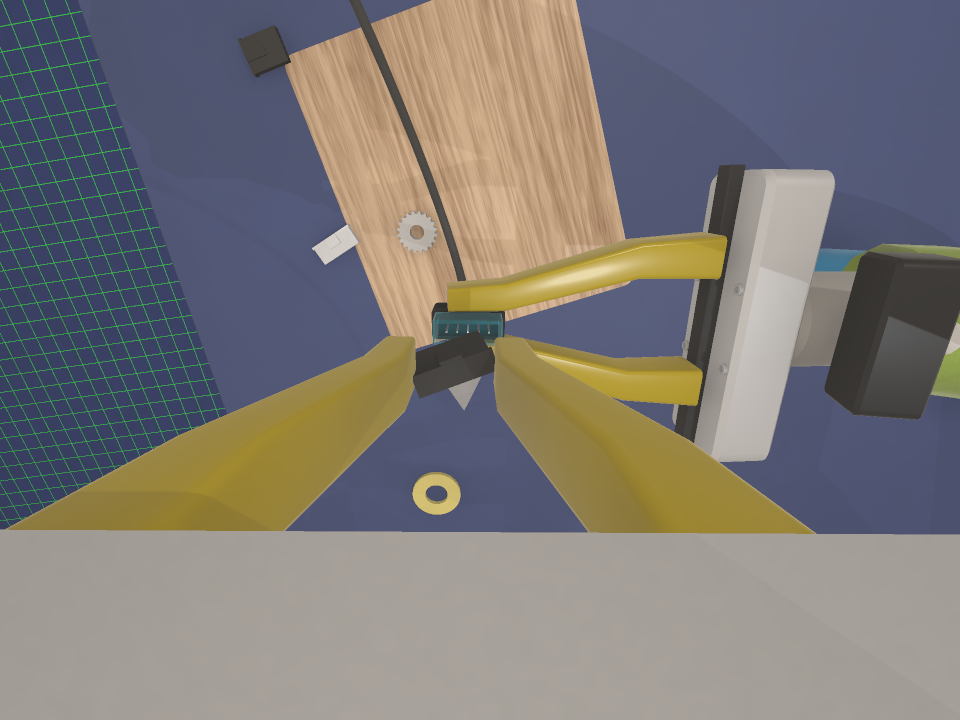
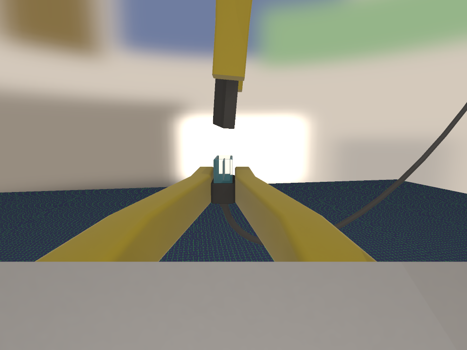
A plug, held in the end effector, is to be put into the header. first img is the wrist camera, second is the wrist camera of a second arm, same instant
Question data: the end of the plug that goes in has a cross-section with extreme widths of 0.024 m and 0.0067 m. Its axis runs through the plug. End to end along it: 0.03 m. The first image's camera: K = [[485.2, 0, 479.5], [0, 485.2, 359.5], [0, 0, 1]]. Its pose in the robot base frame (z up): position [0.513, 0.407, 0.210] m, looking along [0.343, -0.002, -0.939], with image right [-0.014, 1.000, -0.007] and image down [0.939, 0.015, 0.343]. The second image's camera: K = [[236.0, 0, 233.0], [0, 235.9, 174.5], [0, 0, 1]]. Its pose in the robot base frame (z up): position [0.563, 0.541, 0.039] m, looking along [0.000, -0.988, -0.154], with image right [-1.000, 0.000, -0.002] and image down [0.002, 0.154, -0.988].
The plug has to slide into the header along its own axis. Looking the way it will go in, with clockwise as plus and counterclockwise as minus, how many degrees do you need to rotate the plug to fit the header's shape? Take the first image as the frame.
+19°
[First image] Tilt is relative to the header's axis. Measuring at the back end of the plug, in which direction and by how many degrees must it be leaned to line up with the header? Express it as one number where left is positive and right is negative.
+6°
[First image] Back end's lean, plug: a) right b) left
a
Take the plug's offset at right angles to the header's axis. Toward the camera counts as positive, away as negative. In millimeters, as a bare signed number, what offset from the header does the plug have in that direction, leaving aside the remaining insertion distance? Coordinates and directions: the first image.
-1.4
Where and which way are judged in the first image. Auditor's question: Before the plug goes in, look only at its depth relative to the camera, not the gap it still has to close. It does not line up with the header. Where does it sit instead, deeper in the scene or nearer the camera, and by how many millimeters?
Deeper in the scene, 1.4 mm
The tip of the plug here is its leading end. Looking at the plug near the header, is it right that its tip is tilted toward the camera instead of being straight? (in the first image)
No
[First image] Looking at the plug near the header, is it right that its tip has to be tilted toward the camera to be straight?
Yes
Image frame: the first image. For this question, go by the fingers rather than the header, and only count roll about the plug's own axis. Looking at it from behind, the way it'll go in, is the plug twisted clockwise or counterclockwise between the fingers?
counterclockwise
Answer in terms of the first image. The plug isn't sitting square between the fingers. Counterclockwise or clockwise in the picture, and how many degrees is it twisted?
Counterclockwise, 19°
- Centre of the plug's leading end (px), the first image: [449, 349]
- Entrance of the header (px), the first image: [467, 333]
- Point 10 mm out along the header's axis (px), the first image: [467, 341]
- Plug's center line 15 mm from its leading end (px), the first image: [452, 360]
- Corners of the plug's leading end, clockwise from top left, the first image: [414, 352], [477, 329], [483, 347], [420, 369]
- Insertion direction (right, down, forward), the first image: [0.00, -0.34, 0.94]
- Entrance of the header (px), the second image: [223, 157]
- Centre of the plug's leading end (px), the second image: [222, 126]
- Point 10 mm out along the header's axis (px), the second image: [223, 140]
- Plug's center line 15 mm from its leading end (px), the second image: [224, 100]
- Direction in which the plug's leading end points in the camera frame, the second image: [-0.09, 0.95, 0.28]
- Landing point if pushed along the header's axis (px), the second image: [223, 156]
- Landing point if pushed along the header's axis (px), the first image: [451, 335]
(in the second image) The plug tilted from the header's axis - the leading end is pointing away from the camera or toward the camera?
Away
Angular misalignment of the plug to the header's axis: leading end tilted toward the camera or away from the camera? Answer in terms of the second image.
Away
